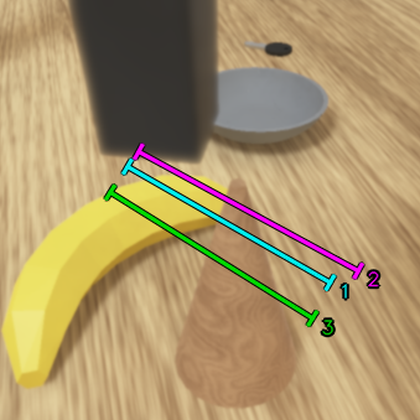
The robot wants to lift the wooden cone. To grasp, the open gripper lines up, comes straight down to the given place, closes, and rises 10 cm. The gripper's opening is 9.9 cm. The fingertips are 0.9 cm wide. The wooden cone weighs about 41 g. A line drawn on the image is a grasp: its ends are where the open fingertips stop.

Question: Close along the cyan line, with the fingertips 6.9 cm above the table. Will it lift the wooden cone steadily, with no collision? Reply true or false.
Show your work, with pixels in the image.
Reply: Open fingertips: (127, 166) and (330, 282)
Way in: clear.
The fingers overlap it by 2.0 cm from their tips.
Width at the pads: 1.6 cm
Once gripped, the pads press on it about 15° from head-on.
Weight: about 41 g
Center of mass: (236, 316), 0.0 cm horizontally from the middle of where it's gripped
The pads can hold that.
Answer: true
